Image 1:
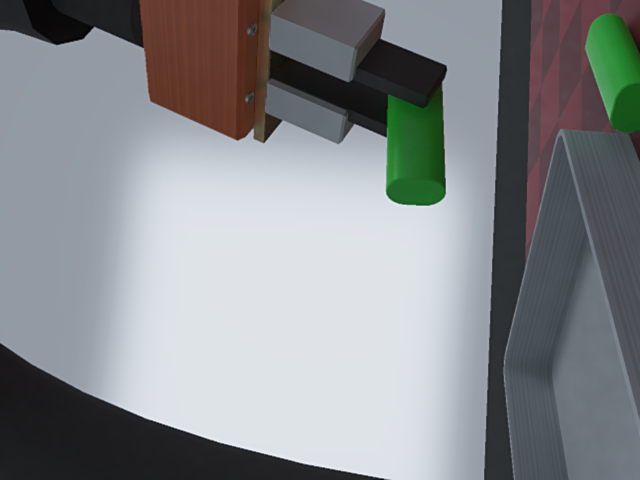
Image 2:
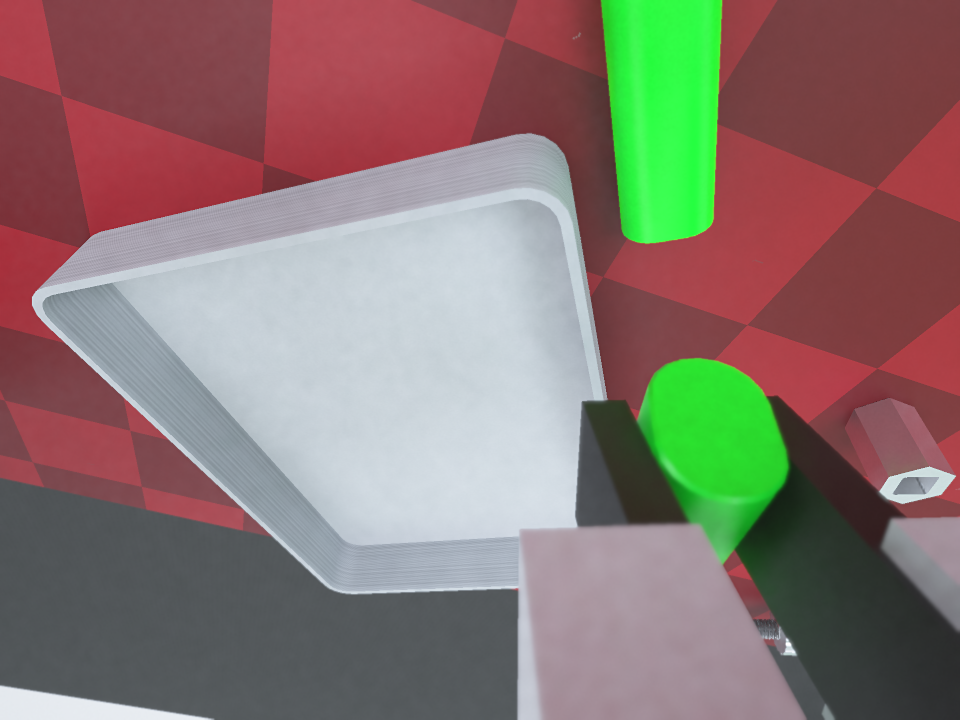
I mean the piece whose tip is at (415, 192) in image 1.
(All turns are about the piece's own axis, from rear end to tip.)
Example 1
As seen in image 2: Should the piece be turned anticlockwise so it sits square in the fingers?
yes
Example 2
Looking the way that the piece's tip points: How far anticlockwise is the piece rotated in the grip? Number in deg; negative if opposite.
-5.6
